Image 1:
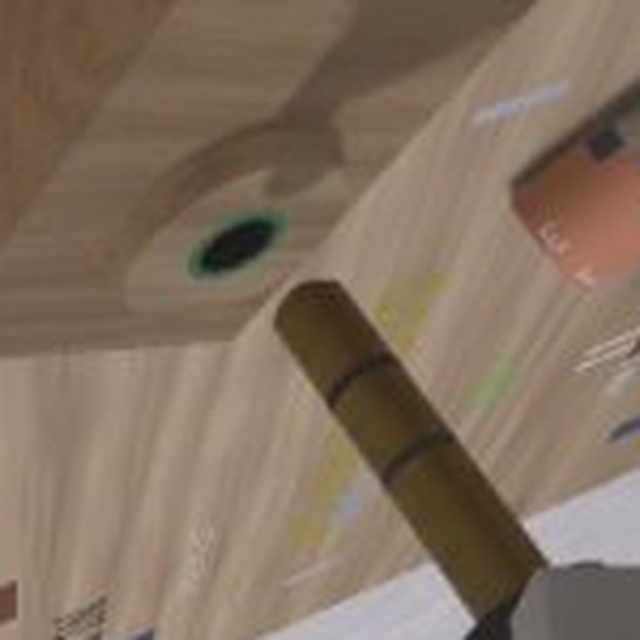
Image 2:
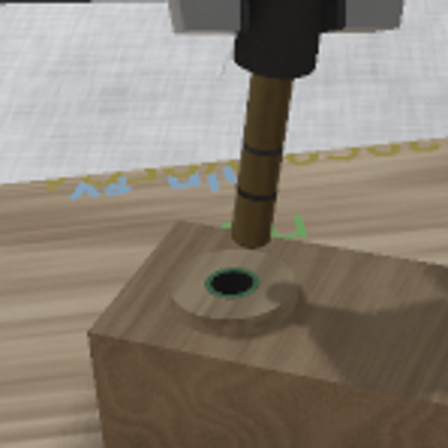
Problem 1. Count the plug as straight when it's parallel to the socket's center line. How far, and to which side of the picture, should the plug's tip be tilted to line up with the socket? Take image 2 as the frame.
9.1° to the right
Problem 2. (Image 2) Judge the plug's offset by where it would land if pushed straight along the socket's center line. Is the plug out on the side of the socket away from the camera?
No
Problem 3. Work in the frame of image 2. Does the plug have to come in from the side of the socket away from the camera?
No
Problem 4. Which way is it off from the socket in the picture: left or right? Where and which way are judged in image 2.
Right
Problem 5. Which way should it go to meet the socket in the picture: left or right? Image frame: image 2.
Left
